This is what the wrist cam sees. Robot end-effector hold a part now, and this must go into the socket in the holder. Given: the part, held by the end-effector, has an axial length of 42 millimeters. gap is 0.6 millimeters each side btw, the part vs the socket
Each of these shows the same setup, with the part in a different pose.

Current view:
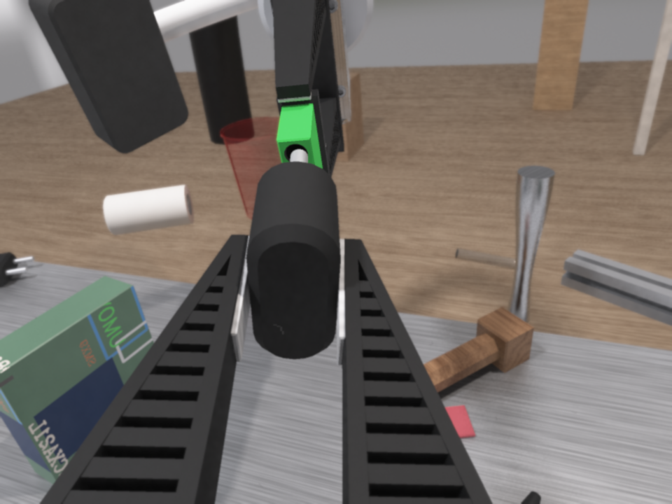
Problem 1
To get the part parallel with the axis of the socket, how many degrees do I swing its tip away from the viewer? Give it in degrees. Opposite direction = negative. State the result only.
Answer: -5
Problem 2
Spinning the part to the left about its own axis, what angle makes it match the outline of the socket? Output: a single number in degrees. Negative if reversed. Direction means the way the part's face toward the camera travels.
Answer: 9
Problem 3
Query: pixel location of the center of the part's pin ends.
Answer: (299, 187)
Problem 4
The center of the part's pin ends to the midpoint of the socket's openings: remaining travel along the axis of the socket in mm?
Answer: 6.3 mm

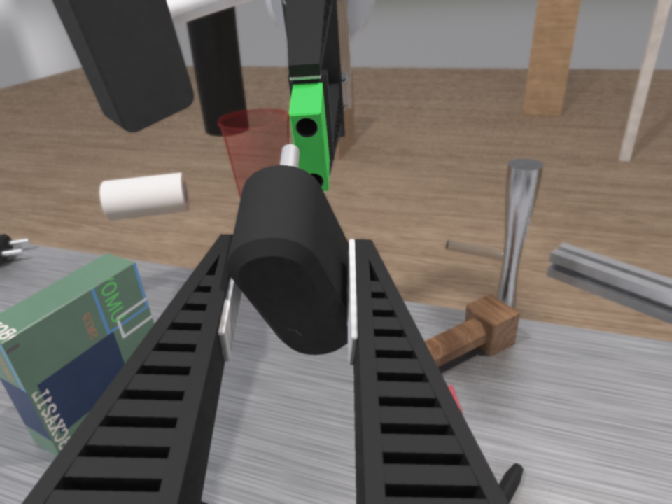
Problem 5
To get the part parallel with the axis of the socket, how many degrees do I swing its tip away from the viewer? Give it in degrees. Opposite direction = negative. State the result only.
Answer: 1
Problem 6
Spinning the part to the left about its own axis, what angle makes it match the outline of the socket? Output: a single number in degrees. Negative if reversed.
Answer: -16
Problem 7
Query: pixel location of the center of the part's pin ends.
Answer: (305, 179)
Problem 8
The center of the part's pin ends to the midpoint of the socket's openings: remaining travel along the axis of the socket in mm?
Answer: 19.5 mm
